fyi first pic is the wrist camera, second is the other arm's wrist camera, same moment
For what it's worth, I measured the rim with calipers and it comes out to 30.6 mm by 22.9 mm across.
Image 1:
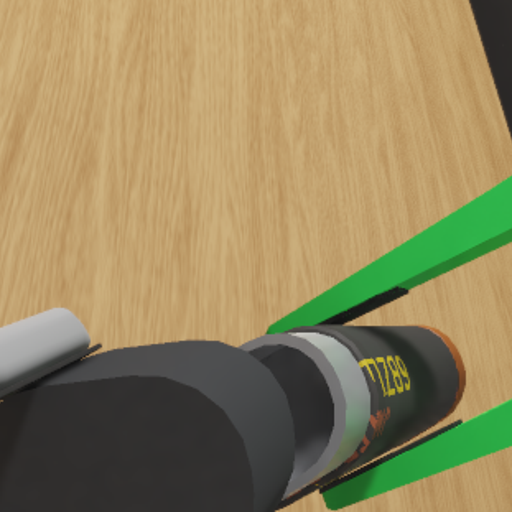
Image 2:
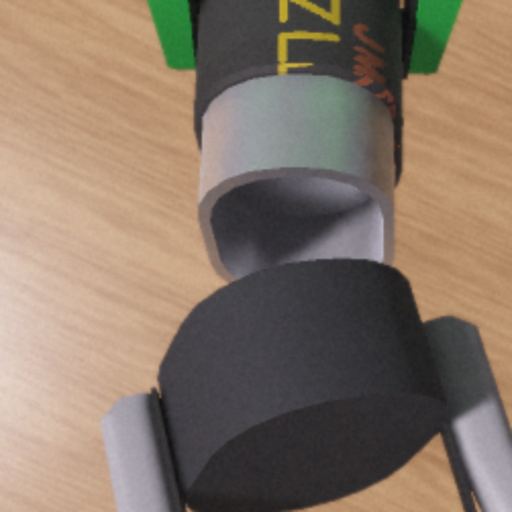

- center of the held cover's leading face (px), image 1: (164, 446)
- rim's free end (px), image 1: (247, 427)
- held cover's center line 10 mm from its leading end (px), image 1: (128, 476)
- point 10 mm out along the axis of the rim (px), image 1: (215, 436)
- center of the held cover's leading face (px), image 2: (280, 335)
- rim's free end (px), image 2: (298, 239)
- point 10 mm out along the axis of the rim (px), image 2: (297, 314)
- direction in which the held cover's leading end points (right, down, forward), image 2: [-0.23, -0.90, 0.36]
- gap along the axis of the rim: 9 mm
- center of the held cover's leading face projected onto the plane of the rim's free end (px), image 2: (282, 270)
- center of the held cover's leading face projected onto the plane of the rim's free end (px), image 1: (197, 437)
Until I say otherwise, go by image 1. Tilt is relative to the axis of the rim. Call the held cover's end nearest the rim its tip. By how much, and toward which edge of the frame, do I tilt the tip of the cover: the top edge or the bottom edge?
14.6° toward the bottom edge
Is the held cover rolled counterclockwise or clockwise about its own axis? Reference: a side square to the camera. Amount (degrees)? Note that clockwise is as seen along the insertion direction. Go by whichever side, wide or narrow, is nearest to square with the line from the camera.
33.8 degrees clockwise
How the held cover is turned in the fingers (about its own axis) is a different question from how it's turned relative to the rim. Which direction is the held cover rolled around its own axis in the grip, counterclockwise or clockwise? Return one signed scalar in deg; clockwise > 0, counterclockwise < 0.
23.9
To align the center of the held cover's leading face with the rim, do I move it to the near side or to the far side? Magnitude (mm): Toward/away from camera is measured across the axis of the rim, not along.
8 mm to the near side
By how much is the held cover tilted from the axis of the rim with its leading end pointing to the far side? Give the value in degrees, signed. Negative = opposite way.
2.3
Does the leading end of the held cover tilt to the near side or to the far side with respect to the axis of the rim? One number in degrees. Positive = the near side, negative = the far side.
-2.3
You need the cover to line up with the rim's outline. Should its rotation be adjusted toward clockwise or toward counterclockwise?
It should be adjusted toward counterclockwise.
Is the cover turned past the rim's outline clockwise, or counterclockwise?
clockwise
